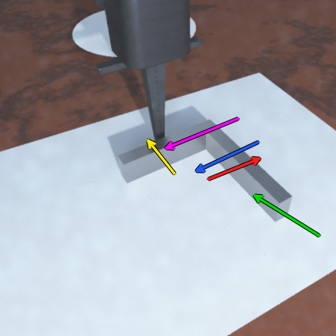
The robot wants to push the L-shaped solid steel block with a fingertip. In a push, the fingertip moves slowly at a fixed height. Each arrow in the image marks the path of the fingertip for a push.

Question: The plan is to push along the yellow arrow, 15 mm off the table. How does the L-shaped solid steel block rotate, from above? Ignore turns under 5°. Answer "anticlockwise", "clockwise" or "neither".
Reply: clockwise
